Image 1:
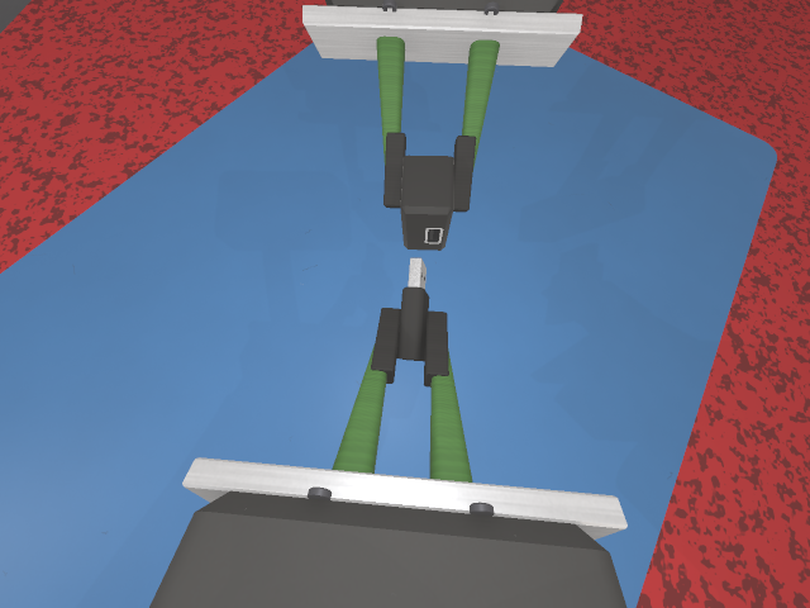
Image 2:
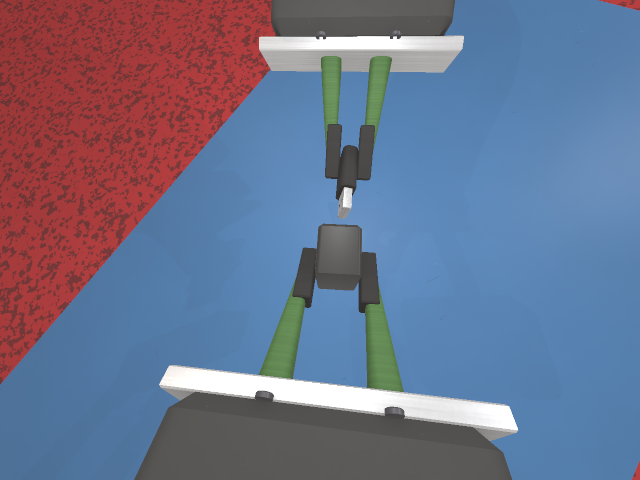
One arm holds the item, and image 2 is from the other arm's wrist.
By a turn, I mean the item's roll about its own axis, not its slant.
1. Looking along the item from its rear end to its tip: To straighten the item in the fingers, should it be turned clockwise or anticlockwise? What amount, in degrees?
12° clockwise

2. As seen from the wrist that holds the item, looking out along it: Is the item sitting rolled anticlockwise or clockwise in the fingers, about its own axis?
Anticlockwise

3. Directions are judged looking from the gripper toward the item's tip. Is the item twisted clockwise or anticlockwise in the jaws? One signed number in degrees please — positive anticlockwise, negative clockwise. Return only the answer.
12
